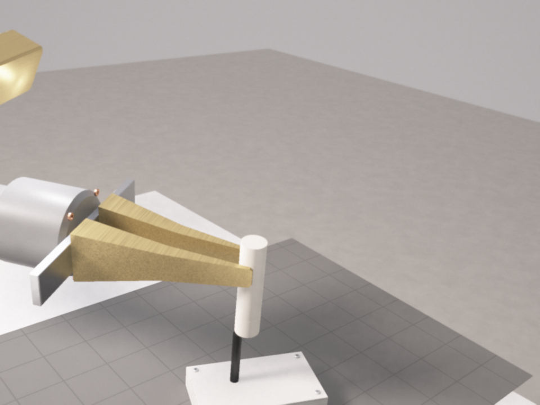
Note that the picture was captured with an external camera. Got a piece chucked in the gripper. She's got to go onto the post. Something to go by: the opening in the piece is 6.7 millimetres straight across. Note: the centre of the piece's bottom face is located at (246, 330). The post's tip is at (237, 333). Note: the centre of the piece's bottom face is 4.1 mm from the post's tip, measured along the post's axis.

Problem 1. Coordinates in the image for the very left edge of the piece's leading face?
(234, 329)
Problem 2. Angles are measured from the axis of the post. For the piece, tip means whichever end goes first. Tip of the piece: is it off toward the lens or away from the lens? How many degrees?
Away from the lens, 4.6°
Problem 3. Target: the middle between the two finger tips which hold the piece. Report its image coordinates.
(256, 269)
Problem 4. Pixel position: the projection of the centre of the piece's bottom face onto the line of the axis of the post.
(237, 328)
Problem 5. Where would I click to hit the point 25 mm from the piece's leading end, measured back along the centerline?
(249, 299)
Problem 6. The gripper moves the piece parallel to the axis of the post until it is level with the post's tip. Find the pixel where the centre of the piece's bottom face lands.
(246, 335)
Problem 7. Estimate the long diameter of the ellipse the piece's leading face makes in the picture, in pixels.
25
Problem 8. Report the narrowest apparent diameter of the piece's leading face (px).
16
